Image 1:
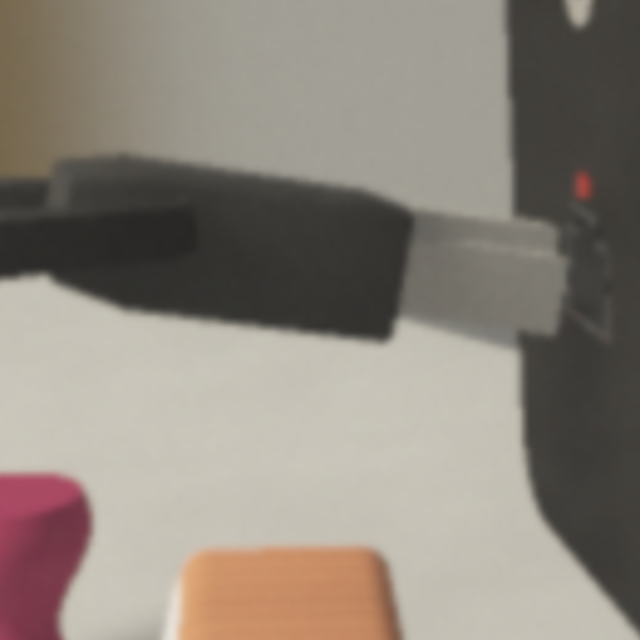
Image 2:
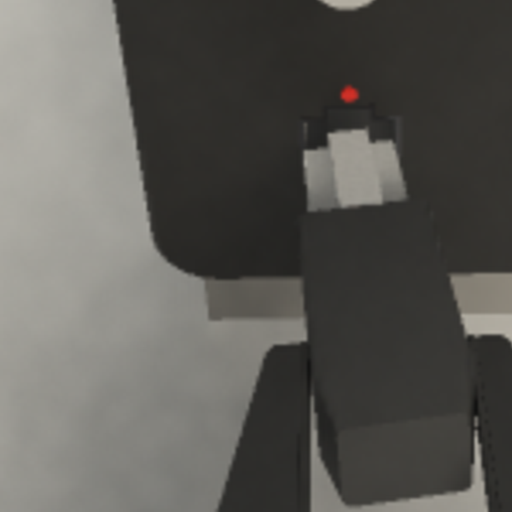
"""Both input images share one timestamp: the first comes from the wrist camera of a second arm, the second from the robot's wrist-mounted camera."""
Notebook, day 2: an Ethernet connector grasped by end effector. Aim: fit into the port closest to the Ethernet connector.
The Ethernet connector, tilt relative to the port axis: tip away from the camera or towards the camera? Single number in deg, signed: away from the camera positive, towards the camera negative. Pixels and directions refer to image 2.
13.2

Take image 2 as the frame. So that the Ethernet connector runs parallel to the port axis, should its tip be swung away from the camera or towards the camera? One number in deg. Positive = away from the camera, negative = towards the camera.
-13.2

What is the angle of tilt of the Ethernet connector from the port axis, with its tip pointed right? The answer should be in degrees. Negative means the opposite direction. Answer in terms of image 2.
-5.4

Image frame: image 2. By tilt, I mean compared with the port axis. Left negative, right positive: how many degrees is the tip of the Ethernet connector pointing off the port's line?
-5.4°

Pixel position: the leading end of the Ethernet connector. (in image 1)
[541, 287]

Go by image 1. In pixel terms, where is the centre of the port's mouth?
[588, 281]

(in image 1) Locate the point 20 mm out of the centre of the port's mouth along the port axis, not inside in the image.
[367, 300]

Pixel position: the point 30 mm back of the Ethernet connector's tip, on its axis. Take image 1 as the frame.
[213, 242]

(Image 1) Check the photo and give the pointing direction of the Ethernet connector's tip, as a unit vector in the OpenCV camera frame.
[0.95, 0.15, 0.27]

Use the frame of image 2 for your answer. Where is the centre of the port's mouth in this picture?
[349, 140]

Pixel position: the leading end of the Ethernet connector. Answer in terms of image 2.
[349, 166]

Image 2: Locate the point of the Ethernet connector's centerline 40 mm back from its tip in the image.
[399, 426]

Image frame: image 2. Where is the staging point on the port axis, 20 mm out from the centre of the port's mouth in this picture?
[354, 272]

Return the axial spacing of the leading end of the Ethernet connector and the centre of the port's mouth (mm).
4.3 mm

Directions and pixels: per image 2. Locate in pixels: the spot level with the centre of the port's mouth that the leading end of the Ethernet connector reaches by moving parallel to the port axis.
[348, 141]

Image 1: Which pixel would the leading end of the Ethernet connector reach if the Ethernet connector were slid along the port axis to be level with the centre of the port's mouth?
[587, 283]
